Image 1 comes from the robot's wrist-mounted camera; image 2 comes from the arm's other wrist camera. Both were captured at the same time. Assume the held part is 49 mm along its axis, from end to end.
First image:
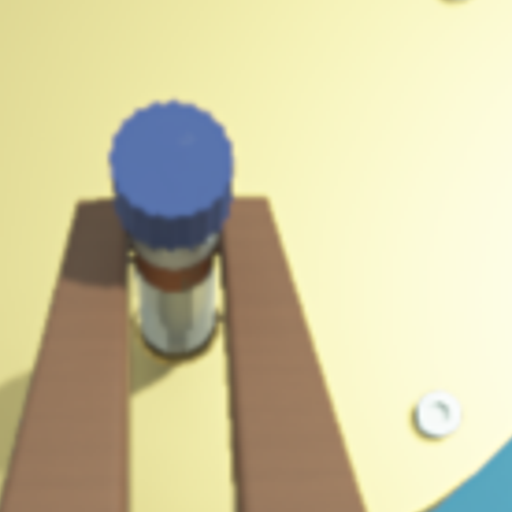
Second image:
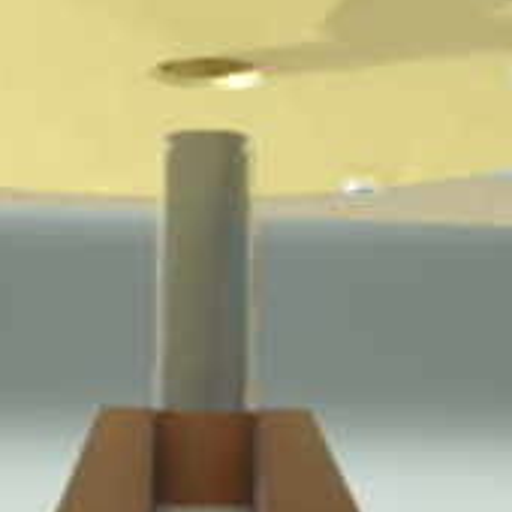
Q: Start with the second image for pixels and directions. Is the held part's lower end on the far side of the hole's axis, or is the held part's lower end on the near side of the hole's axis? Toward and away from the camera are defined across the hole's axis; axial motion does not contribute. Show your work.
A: The second image: tip at [207, 138], hole at [207, 73]
The first image: tip at [176, 317], hole at [177, 323]
Let g be the gap along the axis, d the offset away from the second image's camera, and s the offset to the right in the second image
s ≈ 0.1 mm
In the second image it looks 5.6 mm out along the axis: 0.97 g + 0.25 d = 5.6
In the first image it looks 0.7 mm out along the axis: 0.27 g + 0.96 d - 0.03 s = 0.7
Solving: g = 6.0 mm, d = -1.0 mm
Answer: Near side
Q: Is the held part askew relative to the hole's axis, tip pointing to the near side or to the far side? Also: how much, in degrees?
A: 0 degrees
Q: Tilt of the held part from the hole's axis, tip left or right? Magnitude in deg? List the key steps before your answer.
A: Tip at [207, 138]
30 mm back along its center line: [203, 478]
If it were straight, that would be at [203, 478]
The difference has a component of 0.0 px right
At about 11.42 px/mm, that's 0.0 / 11.42 = 0.0 mm
Its back end leans asin(0.0 / 30) = 0° that way
Answer: 0 degrees
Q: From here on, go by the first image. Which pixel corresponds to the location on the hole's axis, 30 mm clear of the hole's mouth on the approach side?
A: [174, 242]
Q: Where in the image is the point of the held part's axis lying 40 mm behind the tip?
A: [173, 195]
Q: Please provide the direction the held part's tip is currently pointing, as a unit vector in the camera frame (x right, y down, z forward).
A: [-0.09, 0.26, 0.96]
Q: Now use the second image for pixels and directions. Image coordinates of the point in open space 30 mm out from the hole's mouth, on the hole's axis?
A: [203, 408]
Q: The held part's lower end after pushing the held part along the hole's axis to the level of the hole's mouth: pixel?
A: [208, 70]
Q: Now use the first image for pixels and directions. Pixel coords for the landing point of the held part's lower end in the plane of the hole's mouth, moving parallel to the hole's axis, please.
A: [177, 331]
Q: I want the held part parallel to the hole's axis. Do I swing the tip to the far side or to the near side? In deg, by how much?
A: 0 degrees
